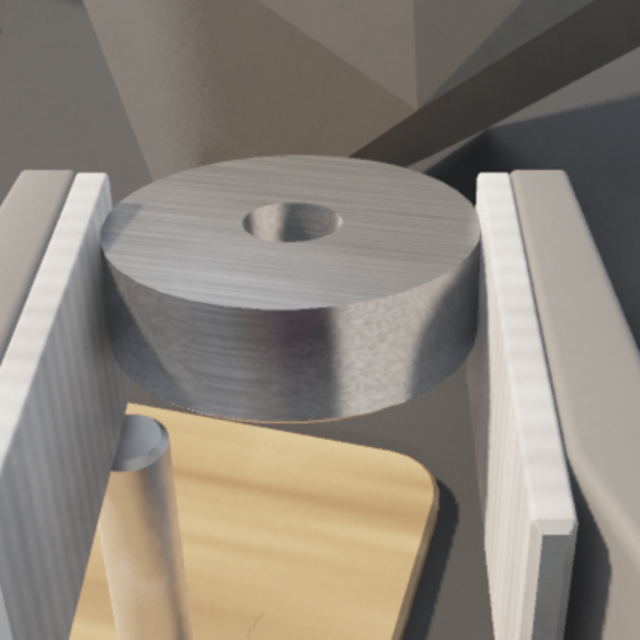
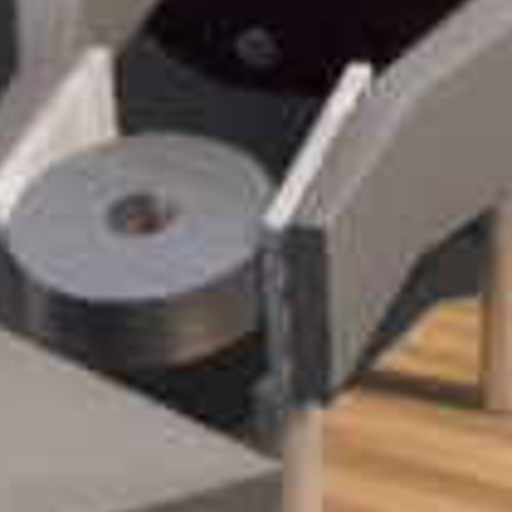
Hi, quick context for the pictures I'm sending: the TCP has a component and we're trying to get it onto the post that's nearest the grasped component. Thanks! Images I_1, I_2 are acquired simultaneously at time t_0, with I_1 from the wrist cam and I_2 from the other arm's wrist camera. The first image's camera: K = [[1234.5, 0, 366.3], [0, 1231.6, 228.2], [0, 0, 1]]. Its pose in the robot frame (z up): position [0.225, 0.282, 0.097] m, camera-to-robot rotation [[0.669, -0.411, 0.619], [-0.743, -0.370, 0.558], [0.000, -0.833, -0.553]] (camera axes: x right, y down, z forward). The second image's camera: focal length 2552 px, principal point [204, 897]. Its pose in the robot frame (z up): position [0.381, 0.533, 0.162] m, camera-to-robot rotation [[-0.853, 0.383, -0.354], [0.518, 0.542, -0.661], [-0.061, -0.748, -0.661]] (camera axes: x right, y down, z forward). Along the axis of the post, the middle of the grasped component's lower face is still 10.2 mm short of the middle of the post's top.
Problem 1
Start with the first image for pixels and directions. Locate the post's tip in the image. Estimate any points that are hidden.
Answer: [126, 436]

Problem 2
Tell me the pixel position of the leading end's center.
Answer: [294, 326]

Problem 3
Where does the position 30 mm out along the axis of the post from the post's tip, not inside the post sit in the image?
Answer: [75, 82]

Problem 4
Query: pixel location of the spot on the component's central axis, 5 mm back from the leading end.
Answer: [293, 263]

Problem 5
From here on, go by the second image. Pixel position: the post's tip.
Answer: [285, 384]

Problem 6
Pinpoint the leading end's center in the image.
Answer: [151, 284]

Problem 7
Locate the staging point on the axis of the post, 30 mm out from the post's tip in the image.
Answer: [272, 97]

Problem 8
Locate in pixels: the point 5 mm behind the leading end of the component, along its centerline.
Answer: [144, 242]

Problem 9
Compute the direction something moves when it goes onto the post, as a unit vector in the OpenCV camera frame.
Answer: [0.06, 0.75, 0.66]

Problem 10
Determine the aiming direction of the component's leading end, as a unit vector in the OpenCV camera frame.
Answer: [0.11, 0.63, 0.77]

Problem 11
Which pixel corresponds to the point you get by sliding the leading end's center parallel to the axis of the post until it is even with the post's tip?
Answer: [158, 375]

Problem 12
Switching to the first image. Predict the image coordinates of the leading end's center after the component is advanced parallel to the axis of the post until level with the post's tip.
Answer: [299, 430]

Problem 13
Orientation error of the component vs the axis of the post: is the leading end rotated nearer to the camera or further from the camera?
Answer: Nearer

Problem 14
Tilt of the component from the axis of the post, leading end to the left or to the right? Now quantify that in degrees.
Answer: 2° left

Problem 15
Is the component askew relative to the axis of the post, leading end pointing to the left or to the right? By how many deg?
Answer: 2° left

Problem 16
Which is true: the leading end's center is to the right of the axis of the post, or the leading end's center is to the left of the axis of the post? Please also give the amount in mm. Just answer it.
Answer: 13 mm right

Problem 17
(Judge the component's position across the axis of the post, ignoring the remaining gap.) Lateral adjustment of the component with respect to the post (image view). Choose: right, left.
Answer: Left

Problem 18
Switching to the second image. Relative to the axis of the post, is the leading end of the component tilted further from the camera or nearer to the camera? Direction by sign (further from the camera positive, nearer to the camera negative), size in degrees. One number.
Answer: 9

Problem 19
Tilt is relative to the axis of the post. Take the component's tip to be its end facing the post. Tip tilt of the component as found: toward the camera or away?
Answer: As found, the tip is tilted 9° away from the camera.
